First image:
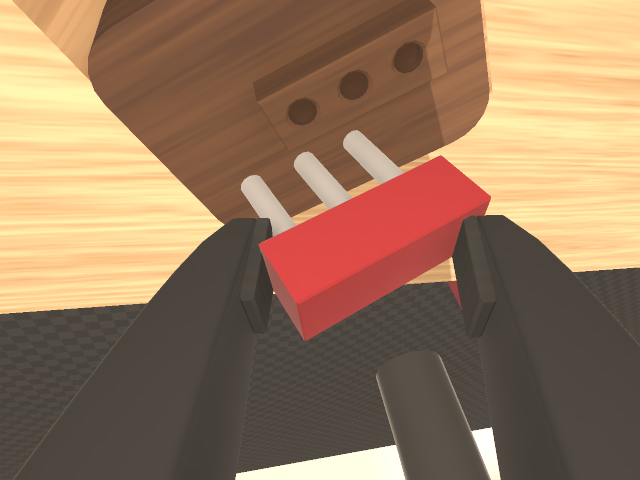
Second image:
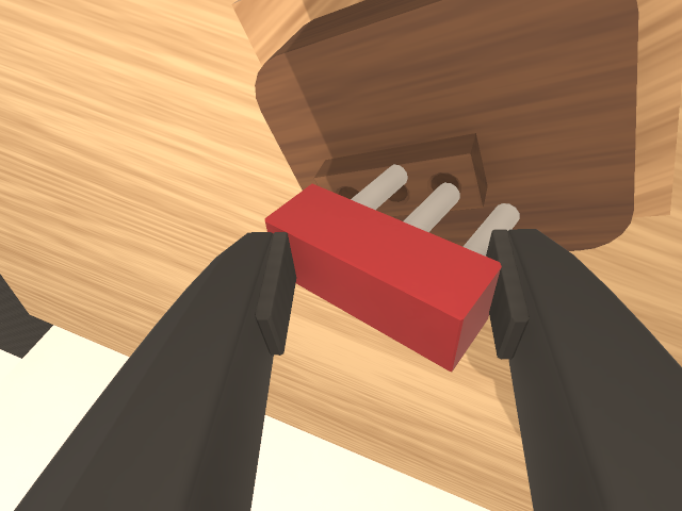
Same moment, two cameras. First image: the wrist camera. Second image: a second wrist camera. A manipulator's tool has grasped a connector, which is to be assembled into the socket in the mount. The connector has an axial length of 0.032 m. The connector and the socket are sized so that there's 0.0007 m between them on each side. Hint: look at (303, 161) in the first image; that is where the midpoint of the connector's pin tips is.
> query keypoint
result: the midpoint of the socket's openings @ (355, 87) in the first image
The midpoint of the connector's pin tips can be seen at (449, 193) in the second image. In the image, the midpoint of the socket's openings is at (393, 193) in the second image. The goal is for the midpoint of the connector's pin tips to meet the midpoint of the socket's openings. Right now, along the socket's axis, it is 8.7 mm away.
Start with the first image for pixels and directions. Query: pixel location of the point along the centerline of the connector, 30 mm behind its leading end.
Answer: (390, 260)
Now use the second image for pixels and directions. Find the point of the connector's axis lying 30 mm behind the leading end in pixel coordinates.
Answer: (360, 283)
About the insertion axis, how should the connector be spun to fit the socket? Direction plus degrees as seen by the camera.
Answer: CCW 19°
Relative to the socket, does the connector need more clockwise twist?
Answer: No.
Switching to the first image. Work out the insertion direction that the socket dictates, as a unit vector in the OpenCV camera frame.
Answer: [-0.20, -0.75, 0.63]
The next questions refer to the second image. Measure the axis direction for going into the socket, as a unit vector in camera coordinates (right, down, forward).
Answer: [0.33, -0.70, 0.63]
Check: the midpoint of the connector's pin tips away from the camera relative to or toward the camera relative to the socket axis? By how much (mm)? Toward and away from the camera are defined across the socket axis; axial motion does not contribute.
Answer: toward, 11.9 mm
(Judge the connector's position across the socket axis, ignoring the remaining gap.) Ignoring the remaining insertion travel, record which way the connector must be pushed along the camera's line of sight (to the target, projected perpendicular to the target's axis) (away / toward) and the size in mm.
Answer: Away, 11.9 mm
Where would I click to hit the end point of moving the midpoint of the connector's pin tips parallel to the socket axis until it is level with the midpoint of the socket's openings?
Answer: (456, 168)
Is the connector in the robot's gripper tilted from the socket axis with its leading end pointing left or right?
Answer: right
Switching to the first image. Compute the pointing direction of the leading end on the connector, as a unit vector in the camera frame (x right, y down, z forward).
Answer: [-0.51, -0.67, 0.54]
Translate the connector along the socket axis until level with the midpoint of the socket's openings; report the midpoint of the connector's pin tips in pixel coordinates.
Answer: (296, 137)
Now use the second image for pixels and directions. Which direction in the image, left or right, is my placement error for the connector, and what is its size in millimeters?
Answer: Right, 11.1 mm
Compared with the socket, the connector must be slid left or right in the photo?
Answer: Left
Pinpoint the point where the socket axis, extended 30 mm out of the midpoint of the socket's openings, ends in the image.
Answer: (354, 287)
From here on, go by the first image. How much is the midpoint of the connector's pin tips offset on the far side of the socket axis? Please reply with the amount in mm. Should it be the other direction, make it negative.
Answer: 5.5
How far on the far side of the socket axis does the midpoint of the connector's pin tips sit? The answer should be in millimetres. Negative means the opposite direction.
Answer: 5.5
